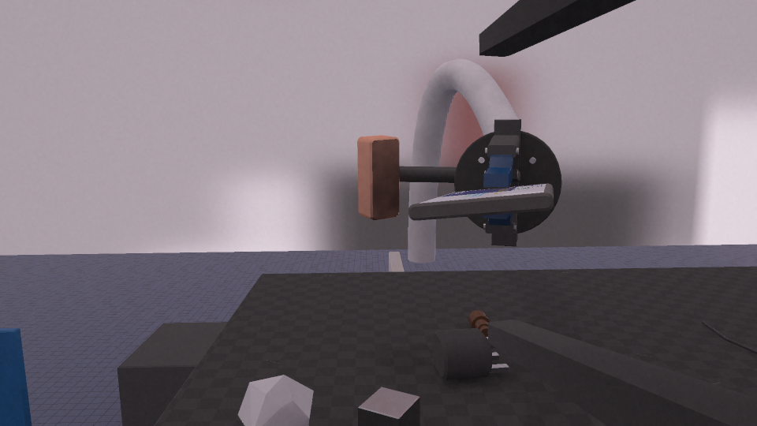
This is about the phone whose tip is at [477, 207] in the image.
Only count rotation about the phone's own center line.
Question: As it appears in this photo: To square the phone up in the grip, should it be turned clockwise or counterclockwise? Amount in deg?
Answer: Clockwise, 7°
